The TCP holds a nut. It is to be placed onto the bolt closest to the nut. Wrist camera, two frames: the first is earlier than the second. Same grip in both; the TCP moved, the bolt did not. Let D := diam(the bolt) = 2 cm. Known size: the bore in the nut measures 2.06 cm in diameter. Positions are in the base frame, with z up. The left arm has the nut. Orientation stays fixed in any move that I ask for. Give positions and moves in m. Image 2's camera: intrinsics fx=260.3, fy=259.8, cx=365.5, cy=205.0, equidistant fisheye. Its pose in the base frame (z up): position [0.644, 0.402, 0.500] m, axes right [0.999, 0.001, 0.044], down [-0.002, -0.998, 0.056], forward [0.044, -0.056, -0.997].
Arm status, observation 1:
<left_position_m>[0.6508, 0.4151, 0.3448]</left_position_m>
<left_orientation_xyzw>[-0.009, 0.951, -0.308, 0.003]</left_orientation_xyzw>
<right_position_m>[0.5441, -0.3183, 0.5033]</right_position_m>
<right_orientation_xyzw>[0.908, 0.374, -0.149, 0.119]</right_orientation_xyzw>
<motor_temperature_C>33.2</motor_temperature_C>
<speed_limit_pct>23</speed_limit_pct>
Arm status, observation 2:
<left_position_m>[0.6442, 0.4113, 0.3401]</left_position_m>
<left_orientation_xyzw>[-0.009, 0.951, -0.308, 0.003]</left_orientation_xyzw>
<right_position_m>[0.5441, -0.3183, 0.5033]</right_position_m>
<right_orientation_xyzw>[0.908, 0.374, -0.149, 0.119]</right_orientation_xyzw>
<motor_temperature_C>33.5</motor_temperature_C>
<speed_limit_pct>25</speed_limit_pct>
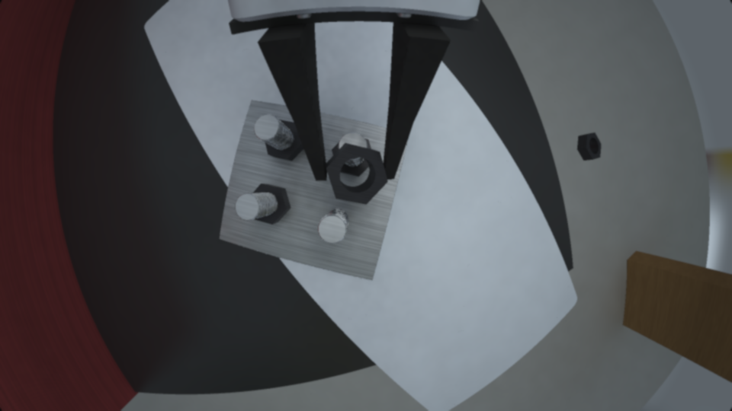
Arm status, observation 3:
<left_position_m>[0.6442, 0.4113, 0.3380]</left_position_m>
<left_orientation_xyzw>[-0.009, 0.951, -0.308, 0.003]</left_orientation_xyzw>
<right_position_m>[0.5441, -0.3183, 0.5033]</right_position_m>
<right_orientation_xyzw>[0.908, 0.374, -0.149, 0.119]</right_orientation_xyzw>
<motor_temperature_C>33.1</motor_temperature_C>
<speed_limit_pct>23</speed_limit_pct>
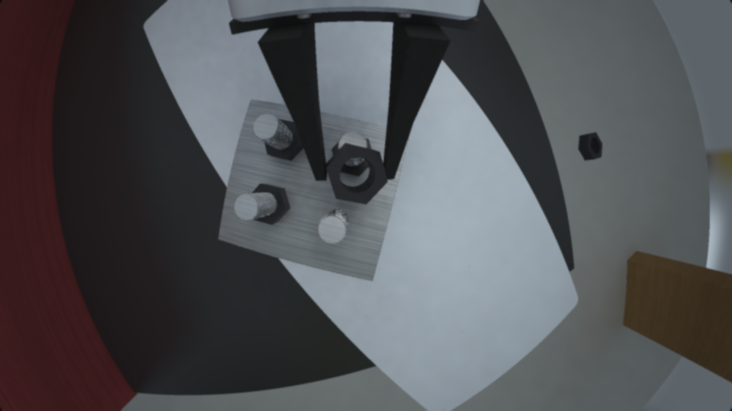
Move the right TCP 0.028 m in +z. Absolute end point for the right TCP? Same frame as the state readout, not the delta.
[0.5441, -0.3183, 0.5313]
